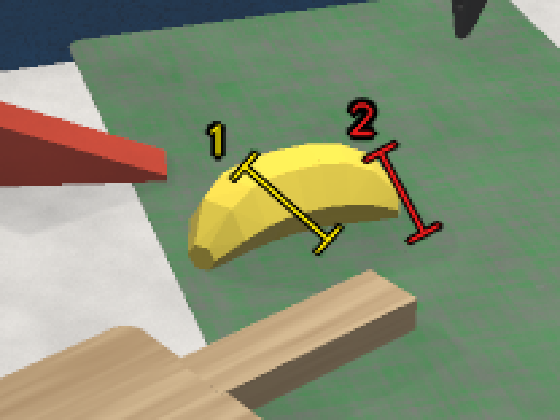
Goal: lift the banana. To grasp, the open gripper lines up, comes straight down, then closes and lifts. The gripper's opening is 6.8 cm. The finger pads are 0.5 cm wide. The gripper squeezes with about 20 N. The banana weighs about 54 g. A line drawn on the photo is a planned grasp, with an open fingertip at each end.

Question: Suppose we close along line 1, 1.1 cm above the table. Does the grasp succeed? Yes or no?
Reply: Yes
